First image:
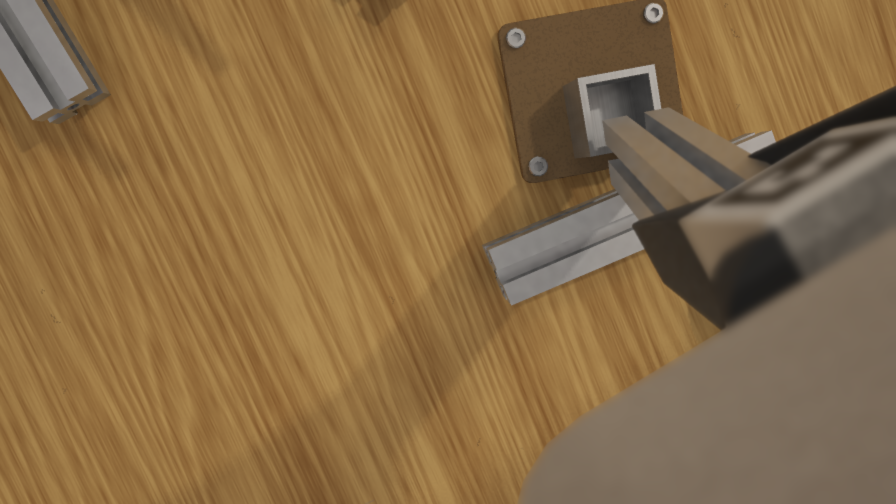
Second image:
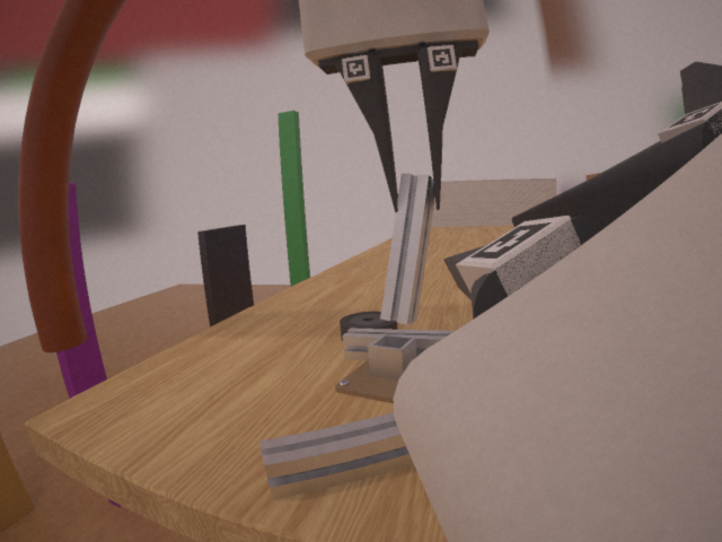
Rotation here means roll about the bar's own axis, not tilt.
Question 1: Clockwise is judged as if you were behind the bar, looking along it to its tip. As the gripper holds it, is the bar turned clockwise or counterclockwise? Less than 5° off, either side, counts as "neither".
clockwise
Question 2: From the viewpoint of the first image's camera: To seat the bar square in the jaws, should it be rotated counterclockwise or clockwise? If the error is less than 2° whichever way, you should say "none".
counterclockwise
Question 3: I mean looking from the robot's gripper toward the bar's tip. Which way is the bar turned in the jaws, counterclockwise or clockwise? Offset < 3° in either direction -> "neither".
clockwise
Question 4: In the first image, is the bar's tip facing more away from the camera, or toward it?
away
